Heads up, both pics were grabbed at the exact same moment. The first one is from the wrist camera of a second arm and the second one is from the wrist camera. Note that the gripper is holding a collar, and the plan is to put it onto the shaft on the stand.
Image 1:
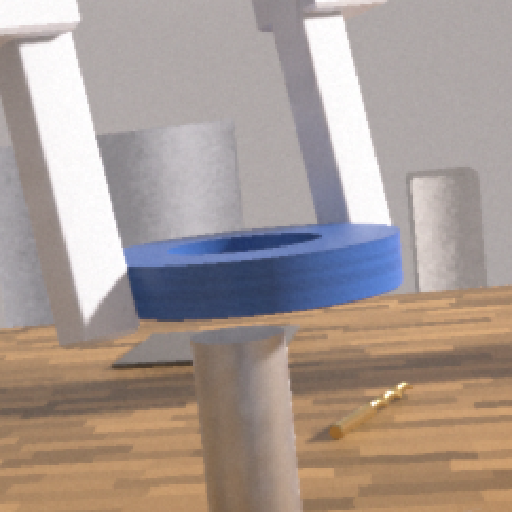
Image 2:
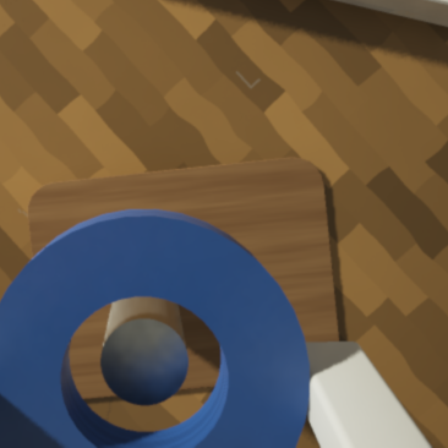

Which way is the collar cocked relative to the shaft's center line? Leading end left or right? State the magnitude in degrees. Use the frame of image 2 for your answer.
0°

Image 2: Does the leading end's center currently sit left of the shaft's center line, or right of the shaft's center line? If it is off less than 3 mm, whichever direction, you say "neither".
neither

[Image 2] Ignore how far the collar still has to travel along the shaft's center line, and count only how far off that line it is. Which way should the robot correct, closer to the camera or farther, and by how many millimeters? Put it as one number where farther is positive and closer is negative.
+5 mm

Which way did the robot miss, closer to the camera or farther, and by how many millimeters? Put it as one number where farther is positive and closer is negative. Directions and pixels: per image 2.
-5 mm

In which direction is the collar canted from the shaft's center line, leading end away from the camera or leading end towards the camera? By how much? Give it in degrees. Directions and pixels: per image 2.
0°
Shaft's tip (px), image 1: [236, 334]
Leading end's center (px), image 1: [248, 293]
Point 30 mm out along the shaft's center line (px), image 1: [221, 187]
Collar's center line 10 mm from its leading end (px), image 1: [243, 244]
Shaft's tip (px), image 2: [144, 362]
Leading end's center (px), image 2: [144, 357]
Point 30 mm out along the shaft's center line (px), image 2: [143, 440]
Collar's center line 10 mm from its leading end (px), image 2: [144, 379]
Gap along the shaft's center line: 9 mm
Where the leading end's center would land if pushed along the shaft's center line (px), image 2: [144, 340]
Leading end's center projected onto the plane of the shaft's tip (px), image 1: [252, 335]

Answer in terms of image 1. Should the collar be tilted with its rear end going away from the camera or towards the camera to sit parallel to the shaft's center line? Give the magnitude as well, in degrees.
0°
